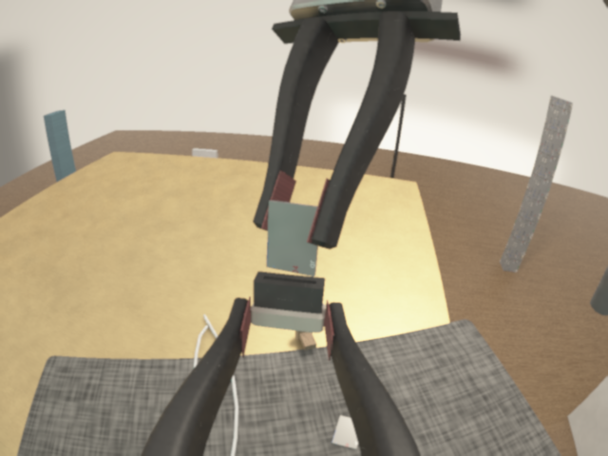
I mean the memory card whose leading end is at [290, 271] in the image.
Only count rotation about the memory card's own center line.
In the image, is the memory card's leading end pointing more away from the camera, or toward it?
away

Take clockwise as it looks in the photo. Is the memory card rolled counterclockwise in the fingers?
yes

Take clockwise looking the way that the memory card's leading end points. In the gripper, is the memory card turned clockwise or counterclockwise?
counterclockwise
